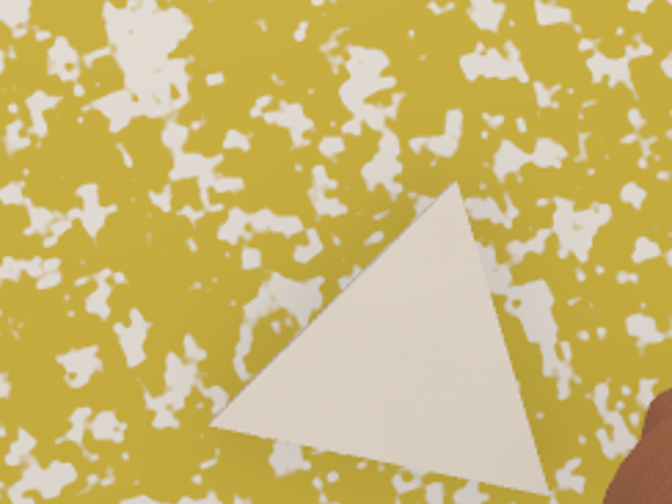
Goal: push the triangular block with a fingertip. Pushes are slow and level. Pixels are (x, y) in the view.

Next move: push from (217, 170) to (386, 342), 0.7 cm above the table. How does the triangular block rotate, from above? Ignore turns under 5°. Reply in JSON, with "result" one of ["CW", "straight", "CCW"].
{"result": "straight"}
